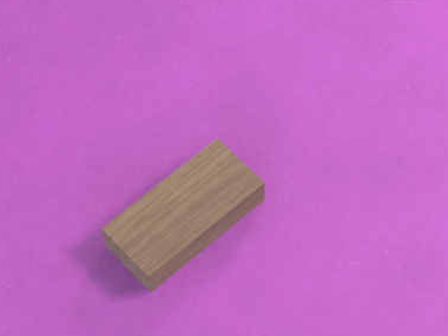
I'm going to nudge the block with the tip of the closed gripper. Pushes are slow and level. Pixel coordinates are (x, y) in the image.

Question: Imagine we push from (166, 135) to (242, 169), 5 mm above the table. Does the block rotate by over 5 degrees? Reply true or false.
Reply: true
